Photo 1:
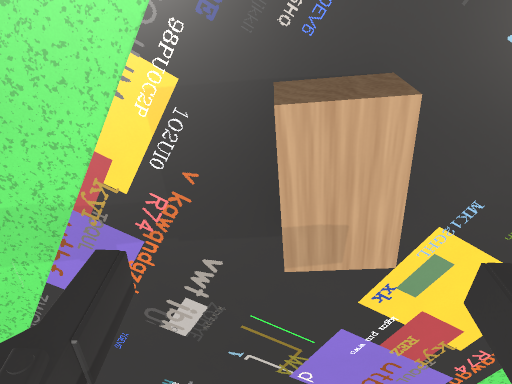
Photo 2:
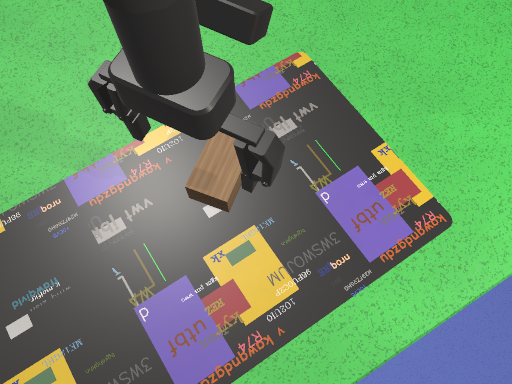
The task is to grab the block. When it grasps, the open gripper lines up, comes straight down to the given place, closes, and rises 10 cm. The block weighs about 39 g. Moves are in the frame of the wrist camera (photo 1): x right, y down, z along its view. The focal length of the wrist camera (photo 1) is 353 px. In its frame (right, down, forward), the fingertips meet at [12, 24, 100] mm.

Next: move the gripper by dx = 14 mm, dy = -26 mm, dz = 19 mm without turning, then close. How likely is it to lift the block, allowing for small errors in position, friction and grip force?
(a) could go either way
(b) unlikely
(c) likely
c

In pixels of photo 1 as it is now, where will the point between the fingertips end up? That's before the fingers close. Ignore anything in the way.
[333, 187]

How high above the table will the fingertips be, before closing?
19 mm
